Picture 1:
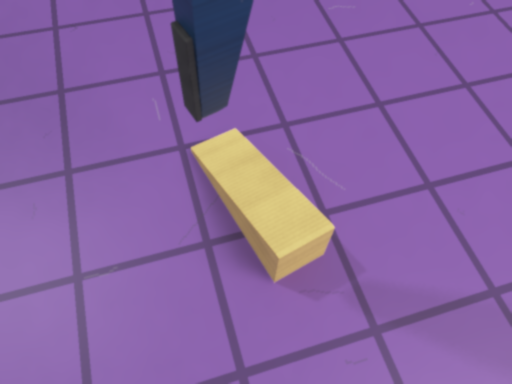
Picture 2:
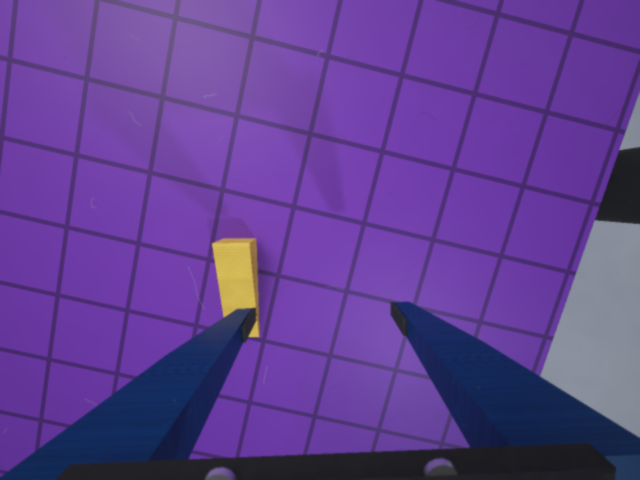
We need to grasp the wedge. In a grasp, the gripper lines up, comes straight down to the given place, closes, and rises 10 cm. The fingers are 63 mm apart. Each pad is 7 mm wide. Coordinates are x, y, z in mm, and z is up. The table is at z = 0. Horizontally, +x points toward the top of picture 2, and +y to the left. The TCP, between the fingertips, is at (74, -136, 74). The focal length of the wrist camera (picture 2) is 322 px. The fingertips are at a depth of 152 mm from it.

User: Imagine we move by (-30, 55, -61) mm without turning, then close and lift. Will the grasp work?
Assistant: No
